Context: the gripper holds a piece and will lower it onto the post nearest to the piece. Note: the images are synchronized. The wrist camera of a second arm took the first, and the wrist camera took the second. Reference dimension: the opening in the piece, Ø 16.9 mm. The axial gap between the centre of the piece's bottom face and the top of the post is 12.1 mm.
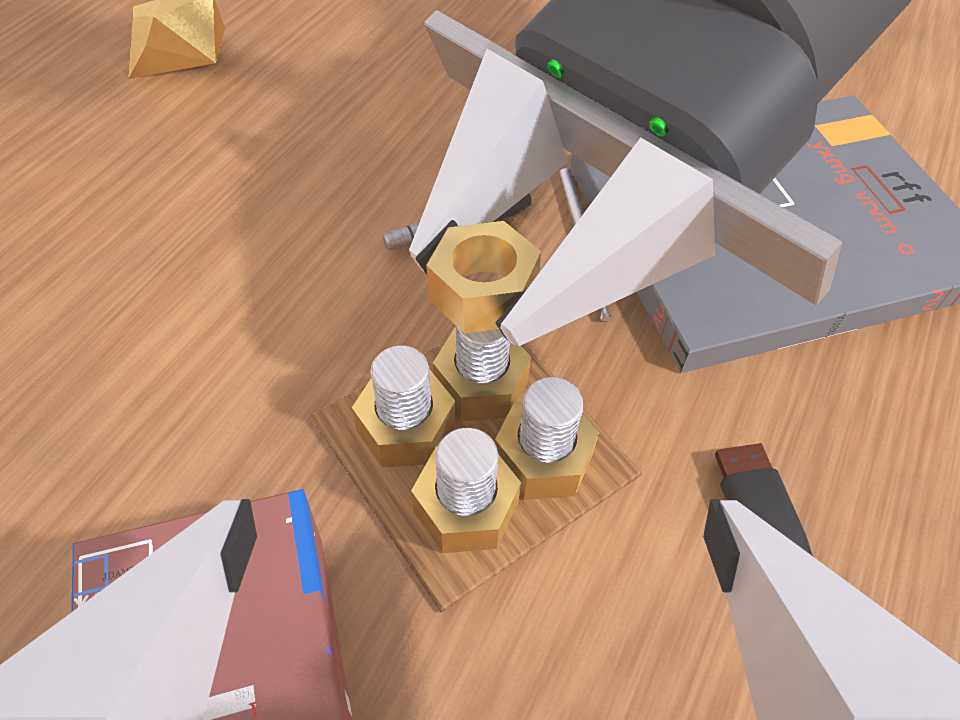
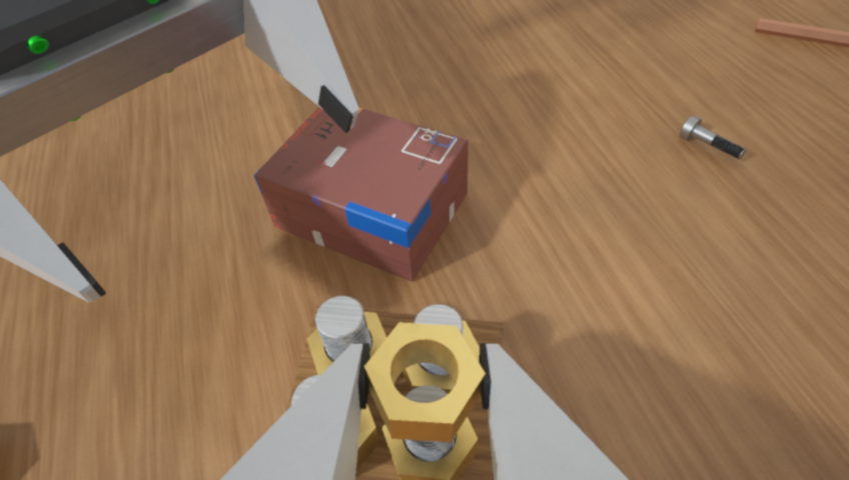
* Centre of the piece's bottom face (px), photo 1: (484, 294)
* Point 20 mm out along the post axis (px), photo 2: (422, 380)
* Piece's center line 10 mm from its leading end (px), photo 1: (484, 268)
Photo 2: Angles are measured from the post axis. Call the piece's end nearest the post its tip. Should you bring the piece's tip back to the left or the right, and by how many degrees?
The right, 3°
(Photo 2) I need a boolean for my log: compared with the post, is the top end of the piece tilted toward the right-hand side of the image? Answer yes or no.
yes
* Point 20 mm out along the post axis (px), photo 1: (486, 274)
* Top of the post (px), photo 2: (426, 410)
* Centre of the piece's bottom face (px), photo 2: (424, 392)
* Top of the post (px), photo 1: (483, 321)
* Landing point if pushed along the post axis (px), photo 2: (426, 409)
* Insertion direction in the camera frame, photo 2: [0.05, 0.62, 0.78]
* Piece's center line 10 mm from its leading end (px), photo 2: (424, 376)
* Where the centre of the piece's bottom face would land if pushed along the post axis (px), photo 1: (483, 322)
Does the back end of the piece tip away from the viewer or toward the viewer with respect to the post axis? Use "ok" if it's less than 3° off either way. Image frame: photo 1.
ok
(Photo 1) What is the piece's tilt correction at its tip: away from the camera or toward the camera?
The tip needs 2° away from the camera.
